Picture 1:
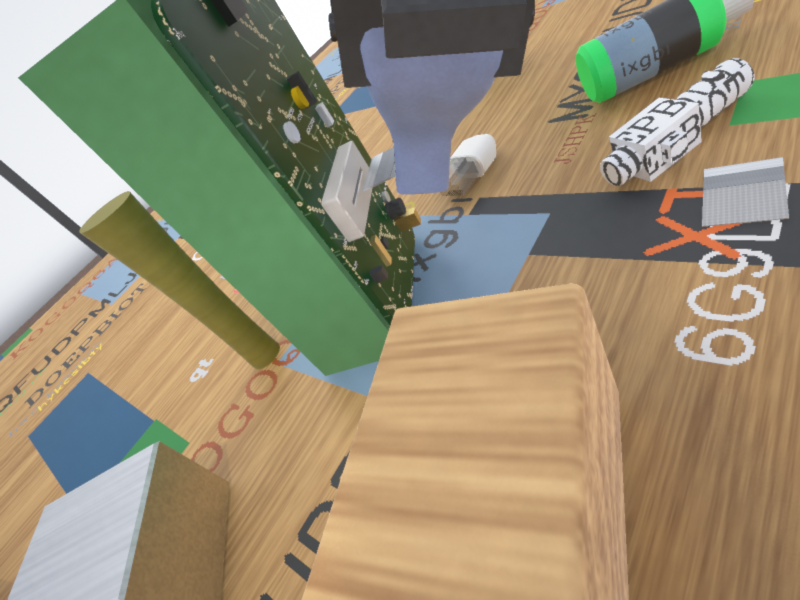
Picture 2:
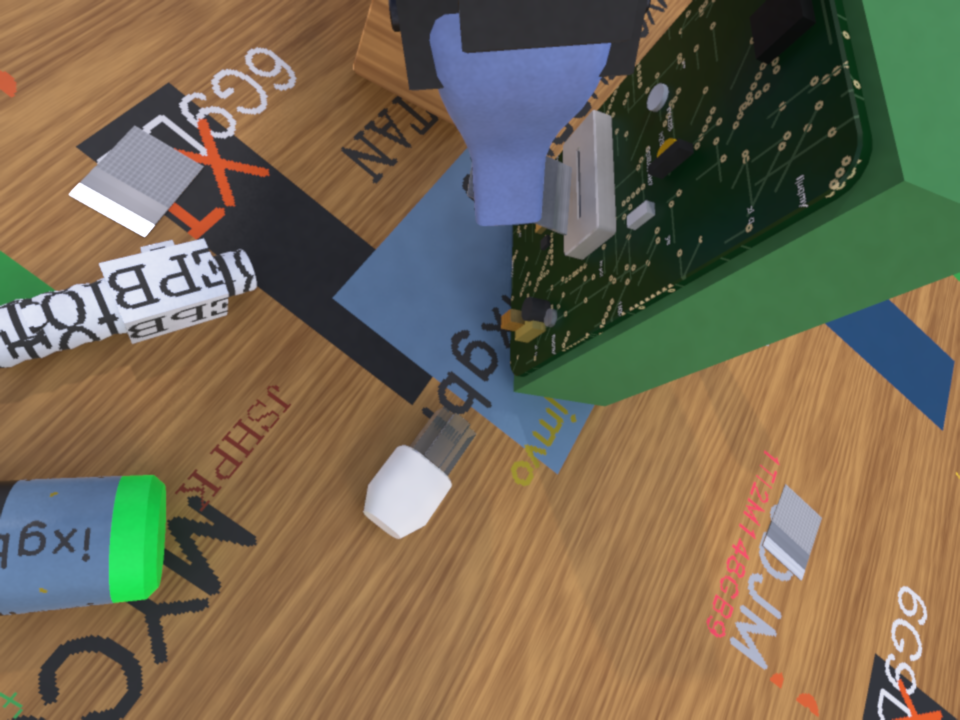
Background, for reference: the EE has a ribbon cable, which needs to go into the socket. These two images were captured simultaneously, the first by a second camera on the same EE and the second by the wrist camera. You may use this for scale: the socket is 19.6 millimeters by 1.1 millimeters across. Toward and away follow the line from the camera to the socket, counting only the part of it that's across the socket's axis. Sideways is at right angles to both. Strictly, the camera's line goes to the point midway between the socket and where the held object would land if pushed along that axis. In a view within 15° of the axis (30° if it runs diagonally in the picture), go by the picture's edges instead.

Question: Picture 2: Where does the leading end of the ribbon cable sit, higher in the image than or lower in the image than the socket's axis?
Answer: Lower

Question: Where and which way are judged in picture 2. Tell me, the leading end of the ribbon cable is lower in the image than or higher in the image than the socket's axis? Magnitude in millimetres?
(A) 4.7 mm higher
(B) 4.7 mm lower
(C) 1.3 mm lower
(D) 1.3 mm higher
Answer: B

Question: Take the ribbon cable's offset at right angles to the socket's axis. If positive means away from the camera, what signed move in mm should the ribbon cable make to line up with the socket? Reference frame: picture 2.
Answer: +3.3 mm

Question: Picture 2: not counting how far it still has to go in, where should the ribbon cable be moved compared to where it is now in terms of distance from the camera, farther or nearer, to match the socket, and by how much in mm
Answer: farther, 3.3 mm

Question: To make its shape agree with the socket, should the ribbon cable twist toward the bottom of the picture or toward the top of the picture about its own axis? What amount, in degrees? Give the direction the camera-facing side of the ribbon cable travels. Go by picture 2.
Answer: Up, 1°

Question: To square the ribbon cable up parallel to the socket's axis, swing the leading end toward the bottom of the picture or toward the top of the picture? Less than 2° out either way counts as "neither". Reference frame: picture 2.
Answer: Up

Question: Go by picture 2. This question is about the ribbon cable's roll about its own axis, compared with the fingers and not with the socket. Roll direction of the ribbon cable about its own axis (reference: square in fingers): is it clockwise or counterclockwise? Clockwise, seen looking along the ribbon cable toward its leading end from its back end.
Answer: Clockwise
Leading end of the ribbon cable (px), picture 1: [367, 174]
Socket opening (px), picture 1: [357, 185]
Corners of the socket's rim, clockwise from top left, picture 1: [360, 167], [362, 170], [354, 205], [352, 202]
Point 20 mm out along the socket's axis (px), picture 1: [417, 159]
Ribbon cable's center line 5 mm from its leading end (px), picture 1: [381, 167]
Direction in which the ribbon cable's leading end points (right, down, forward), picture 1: [-0.85, 0.27, 0.45]
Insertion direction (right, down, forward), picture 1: [-0.89, 0.29, 0.36]
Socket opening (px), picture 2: [578, 182]
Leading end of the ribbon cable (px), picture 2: [568, 200]
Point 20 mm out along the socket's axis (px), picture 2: [504, 159]
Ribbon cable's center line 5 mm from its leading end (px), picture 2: [551, 193]
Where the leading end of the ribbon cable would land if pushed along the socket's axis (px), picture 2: [577, 203]
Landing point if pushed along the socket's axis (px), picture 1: [360, 177]

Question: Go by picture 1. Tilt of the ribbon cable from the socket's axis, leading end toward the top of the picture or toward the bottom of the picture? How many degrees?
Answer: Down, 1°

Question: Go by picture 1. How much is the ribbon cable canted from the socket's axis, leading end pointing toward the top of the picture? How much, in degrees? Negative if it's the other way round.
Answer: -1
